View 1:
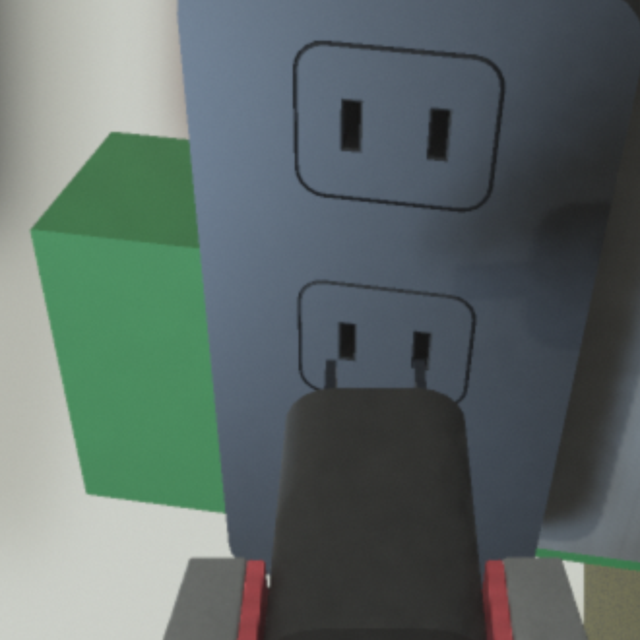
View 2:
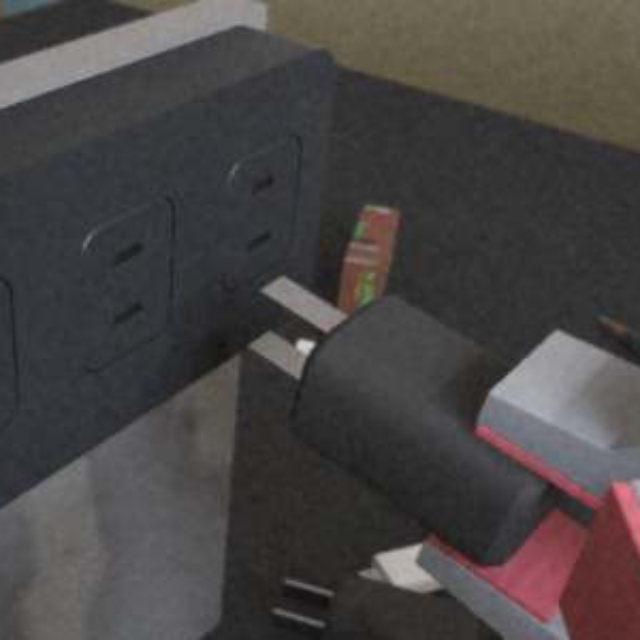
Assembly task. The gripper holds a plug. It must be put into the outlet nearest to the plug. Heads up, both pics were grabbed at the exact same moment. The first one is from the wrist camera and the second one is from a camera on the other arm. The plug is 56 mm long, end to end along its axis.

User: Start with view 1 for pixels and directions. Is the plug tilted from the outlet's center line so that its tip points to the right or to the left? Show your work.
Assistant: Tip at [375, 375]
30 mm back along its center line: [375, 529]
If it were straight, that would be at [338, 526]
The difference has a component of 36.5 px to the right
At about 8.09 px/mm, that's 36.5 / 8.09 = 4.5 mm
Its back end leans asin(4.5 / 30) = 9° that way, so its tip points to the left
Final answer: Left

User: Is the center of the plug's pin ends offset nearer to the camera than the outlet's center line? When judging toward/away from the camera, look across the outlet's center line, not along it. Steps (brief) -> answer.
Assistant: View 1: tip at [375, 375], outlet at [384, 346]
View 2: tip at [262, 313], outlet at [129, 285]
Let g be the gap along the axis, d the offset away from view 1's camera, and s the offset to the right in view 1
s ≈ -0.3 mm
In view 1 it looks 4.4 mm out along the axis: 0.62 g + 0.79 d = 4.4
In view 2 it looks 23.2 mm out along the axis: 0.81 g - 0.5 d + 0.31 s = 23.2
Solving: g = 21.7 mm, d = -11.5 mm
Final answer: Yes

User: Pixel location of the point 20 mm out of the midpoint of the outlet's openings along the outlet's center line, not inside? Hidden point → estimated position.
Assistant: [365, 424]

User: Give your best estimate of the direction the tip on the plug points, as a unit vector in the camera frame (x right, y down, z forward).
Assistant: [0.00, -0.67, 0.74]

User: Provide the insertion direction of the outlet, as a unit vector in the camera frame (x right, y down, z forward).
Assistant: [0.15, -0.66, 0.73]

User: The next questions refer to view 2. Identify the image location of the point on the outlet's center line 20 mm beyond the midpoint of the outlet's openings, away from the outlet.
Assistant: [214, 328]

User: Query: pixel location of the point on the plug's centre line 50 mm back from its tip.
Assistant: [512, 475]

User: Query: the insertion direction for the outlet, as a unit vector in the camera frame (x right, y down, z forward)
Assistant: [-0.73, -0.39, 0.56]

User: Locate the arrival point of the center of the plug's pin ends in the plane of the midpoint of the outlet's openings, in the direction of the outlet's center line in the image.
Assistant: [170, 269]

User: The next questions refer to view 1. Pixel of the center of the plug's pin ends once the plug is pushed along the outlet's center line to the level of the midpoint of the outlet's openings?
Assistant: [395, 291]
